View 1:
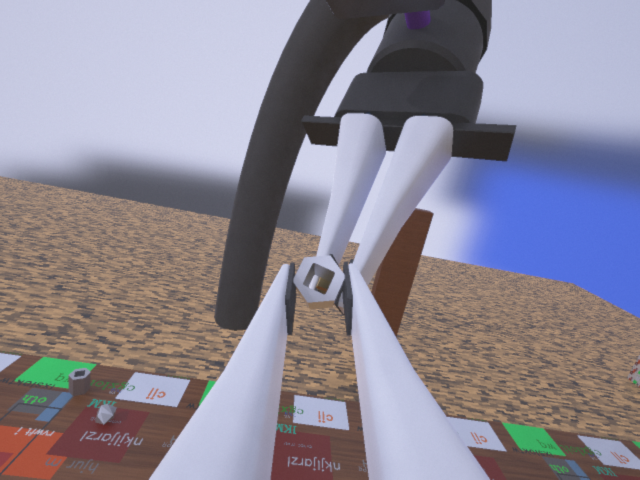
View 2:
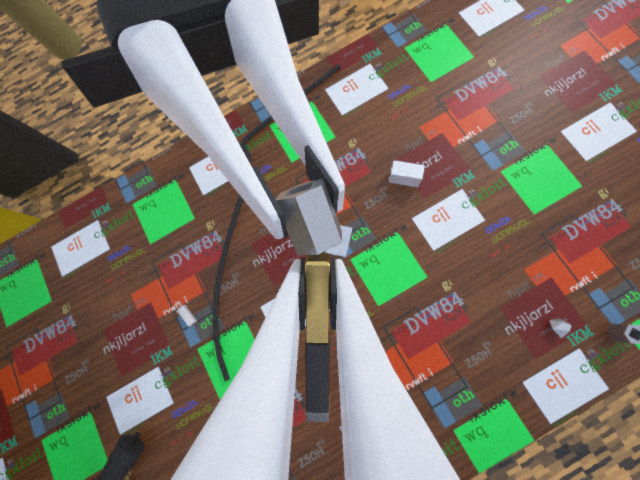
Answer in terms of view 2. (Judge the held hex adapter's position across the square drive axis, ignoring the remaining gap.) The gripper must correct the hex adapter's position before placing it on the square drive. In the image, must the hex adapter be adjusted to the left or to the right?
To the left

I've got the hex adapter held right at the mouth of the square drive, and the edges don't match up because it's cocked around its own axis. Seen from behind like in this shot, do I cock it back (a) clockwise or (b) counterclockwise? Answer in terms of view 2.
b

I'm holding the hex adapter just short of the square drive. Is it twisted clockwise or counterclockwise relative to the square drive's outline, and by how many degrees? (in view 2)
Clockwise, 2 degrees.

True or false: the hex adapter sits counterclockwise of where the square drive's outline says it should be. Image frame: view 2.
False.

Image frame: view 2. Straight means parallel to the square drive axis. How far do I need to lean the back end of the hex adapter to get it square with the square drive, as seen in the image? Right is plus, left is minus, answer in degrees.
20°

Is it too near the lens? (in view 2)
No

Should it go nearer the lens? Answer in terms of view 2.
Yes
